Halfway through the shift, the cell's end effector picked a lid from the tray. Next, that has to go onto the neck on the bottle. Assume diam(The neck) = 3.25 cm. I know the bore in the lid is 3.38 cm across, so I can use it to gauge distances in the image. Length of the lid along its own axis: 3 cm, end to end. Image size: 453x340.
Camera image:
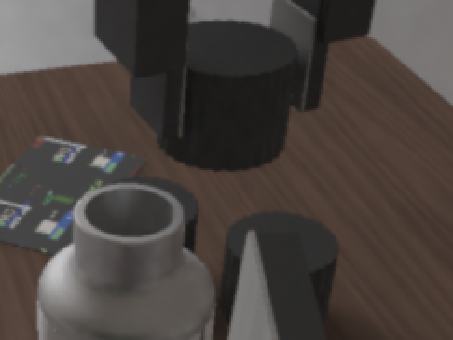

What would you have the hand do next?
Shift the lid 25 mm left and 30 mm to the near side. Then slide it straight on.
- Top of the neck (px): (129, 211)
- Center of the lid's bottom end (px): (219, 139)
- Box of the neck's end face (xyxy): [76, 184, 182, 241]
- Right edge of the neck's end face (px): (182, 215)
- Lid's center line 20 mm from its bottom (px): (225, 79)
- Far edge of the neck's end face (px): (133, 184)
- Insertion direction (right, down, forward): [0.02, 0.80, 0.60]
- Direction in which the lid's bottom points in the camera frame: [0.02, 0.81, 0.59]
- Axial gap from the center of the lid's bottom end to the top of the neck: 9 mm
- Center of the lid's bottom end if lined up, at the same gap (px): (130, 184)
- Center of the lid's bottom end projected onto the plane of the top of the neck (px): (217, 165)
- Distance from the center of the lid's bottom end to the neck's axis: 39 mm
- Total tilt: 1°
